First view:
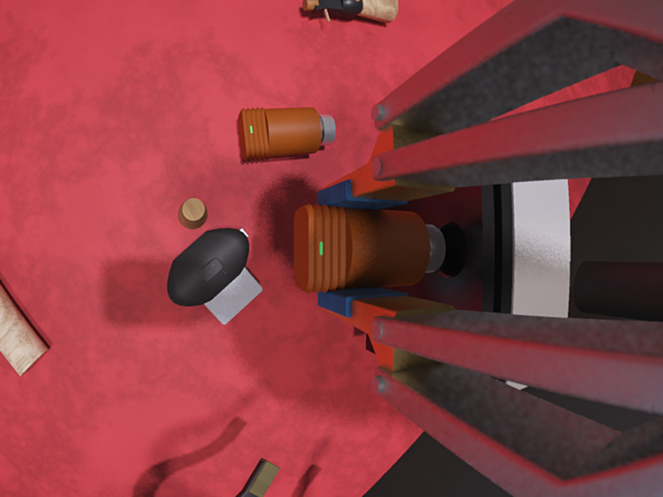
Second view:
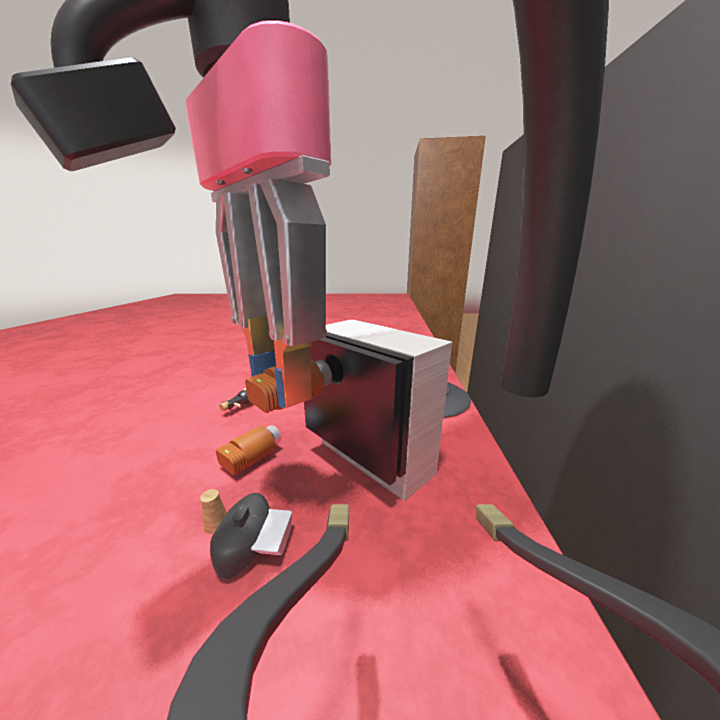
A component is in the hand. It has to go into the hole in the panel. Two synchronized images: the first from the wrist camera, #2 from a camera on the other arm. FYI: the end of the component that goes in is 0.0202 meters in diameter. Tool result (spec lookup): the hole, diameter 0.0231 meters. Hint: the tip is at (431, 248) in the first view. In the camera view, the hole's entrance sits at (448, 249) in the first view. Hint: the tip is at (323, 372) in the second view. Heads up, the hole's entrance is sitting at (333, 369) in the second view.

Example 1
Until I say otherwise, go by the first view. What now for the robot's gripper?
It's lined up and straight, so slide it straight in.
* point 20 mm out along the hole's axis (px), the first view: (411, 249)
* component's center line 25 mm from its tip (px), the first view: (380, 248)
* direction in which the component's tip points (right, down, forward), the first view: [0.92, 0.00, 0.38]
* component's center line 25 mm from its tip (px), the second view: (296, 381)
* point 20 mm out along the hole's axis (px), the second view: (313, 376)
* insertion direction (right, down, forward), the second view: [0.73, -0.26, 0.63]
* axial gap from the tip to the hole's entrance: 9 mm
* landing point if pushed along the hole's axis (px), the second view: (333, 369)
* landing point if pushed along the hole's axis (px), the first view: (447, 248)
